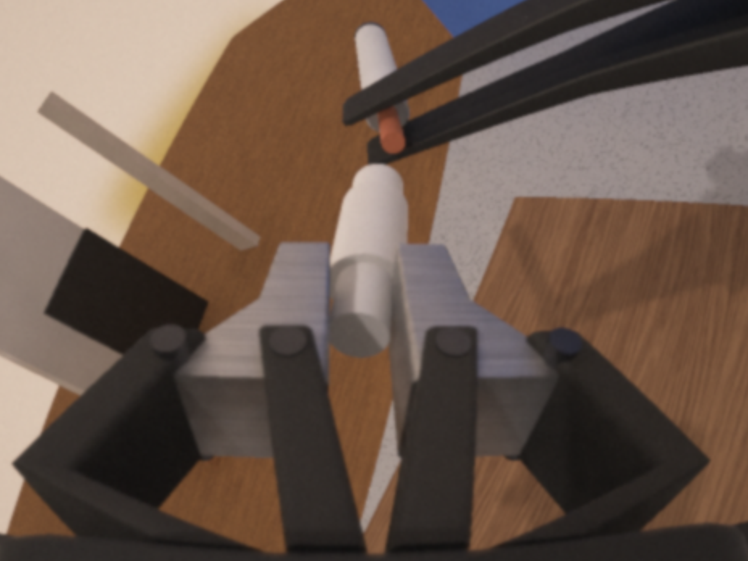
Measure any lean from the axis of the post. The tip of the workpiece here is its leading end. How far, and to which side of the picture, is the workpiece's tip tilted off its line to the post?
7° to the right
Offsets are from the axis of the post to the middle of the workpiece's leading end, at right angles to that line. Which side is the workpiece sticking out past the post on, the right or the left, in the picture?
left
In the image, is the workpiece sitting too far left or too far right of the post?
Left
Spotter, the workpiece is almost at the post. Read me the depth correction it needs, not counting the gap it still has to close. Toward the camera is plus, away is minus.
+2 mm
